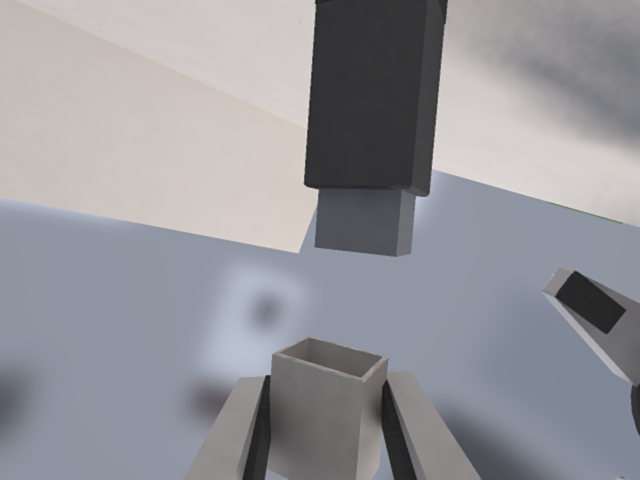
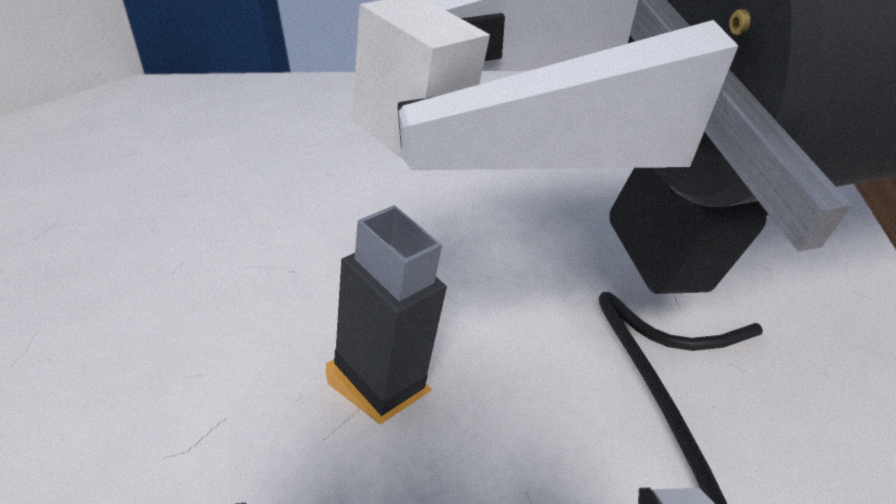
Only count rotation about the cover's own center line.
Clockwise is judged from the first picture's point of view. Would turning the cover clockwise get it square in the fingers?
no
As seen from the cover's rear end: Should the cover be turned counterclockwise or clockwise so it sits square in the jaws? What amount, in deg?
clockwise, 29°
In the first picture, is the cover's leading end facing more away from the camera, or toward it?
toward
